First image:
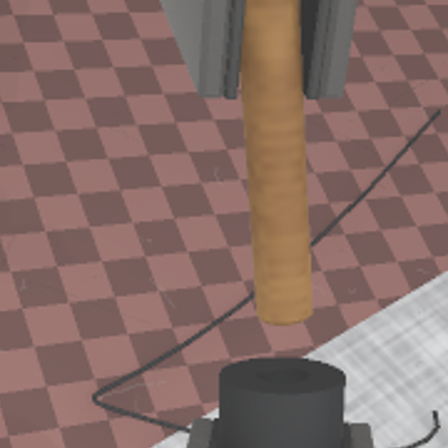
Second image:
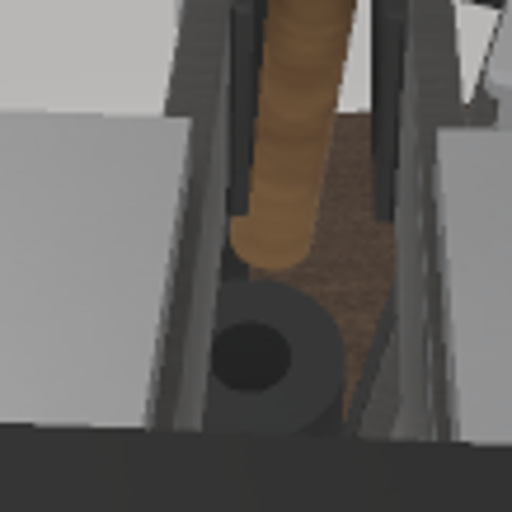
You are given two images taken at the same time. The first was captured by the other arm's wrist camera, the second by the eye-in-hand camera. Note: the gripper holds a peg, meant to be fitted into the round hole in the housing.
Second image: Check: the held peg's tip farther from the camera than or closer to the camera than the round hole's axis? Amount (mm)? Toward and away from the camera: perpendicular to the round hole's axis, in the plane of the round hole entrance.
6 mm farther
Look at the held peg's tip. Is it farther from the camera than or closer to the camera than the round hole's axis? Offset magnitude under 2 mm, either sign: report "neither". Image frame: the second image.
farther
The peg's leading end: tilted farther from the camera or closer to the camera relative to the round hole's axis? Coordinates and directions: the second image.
closer
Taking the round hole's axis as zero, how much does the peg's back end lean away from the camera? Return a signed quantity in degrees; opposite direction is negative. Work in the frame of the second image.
2.9
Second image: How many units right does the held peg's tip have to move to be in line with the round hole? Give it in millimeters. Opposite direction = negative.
-2
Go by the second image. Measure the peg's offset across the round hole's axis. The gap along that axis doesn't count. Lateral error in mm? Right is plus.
2 mm
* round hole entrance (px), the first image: x=282, y=374
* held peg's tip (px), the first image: x=285, y=318
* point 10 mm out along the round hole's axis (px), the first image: x=284, y=302
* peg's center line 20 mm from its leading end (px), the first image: x=276, y=159
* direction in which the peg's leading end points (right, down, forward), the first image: [0.06, 0.89, 0.45]
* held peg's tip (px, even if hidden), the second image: x=269, y=242
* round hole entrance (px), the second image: x=249, y=356
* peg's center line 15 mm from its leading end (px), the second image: x=289, y=126
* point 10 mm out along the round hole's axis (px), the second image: x=250, y=290
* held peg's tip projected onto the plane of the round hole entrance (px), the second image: x=268, y=305
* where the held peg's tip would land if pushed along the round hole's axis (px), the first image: x=283, y=387
